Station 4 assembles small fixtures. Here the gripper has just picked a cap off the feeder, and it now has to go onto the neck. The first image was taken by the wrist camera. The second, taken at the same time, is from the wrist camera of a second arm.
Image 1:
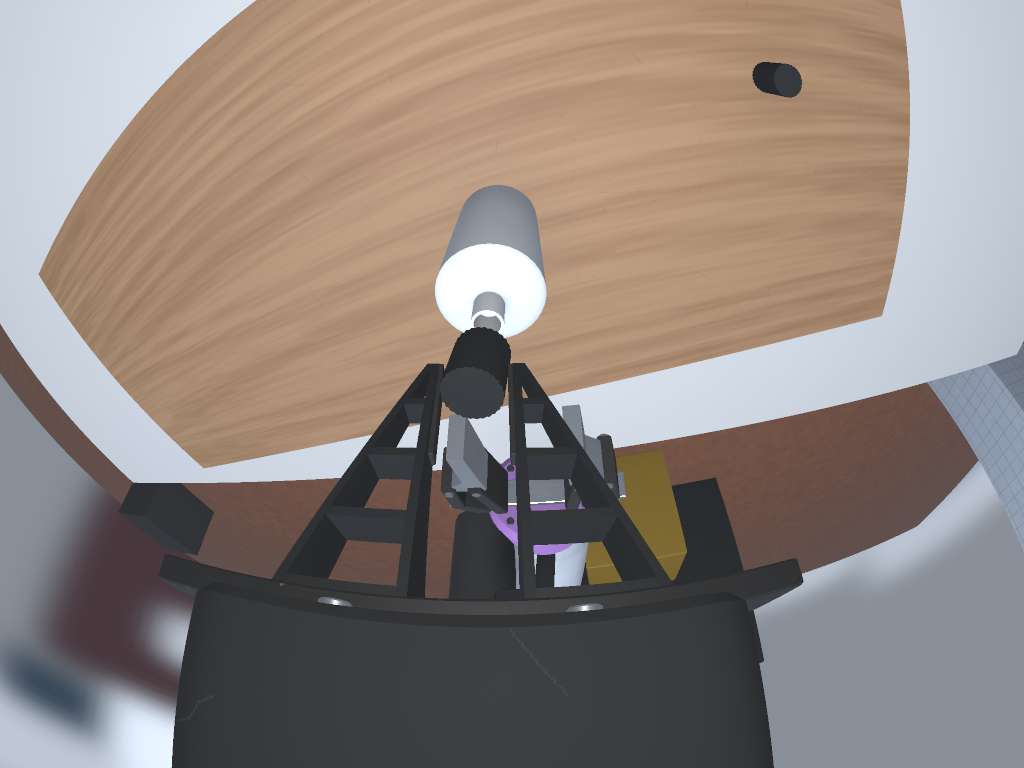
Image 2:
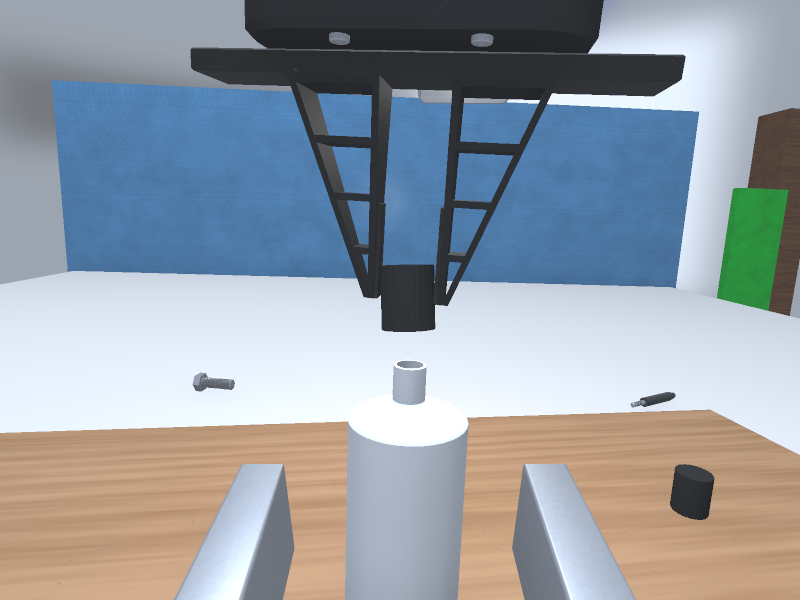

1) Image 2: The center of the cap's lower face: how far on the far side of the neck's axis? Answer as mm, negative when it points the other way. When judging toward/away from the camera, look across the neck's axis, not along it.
-1.3
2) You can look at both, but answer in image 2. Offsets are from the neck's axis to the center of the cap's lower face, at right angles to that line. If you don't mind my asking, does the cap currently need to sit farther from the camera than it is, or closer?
farther
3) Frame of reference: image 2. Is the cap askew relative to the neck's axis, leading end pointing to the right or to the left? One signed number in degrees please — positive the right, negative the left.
3
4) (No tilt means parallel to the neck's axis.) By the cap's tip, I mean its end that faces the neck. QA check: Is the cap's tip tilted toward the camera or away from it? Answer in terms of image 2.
The tip is tilted 7° toward the camera.
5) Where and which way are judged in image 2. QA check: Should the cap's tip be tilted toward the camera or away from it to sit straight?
The tip should be tilted 7° away from the camera.
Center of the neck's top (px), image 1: (487, 324)
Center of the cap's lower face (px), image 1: (482, 352)
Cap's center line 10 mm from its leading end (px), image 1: (477, 371)
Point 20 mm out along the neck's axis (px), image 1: (483, 367)
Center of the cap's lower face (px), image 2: (408, 329)
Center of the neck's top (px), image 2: (410, 364)
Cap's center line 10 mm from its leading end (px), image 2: (407, 296)
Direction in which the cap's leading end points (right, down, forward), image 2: [0.02, 1.00, 0.05]
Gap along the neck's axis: 11.8 mm
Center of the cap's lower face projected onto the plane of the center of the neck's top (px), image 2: (407, 365)
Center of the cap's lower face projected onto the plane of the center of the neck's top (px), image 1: (485, 328)
